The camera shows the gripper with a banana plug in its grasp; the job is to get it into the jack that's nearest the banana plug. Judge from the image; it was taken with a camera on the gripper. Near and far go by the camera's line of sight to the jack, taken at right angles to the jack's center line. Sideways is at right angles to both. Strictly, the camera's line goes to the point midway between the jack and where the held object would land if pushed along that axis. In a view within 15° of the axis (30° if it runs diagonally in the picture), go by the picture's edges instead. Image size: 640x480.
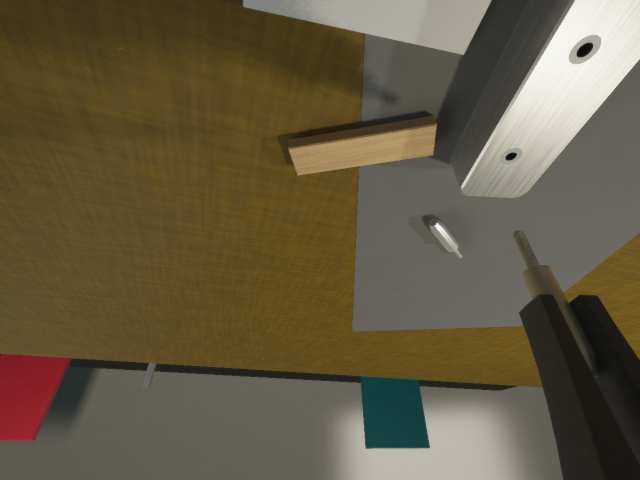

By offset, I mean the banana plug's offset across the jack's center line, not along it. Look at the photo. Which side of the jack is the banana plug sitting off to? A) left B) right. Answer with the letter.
A
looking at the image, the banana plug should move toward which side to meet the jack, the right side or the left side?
the right side
